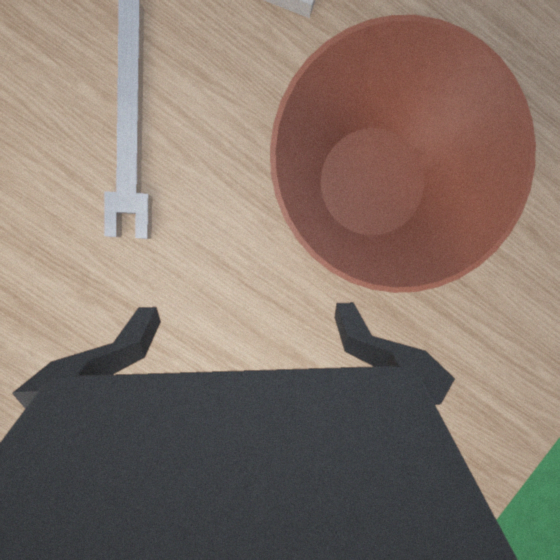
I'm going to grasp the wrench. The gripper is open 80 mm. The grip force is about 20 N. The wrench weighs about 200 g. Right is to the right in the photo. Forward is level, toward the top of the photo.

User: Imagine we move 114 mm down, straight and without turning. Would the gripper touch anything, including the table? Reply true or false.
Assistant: true
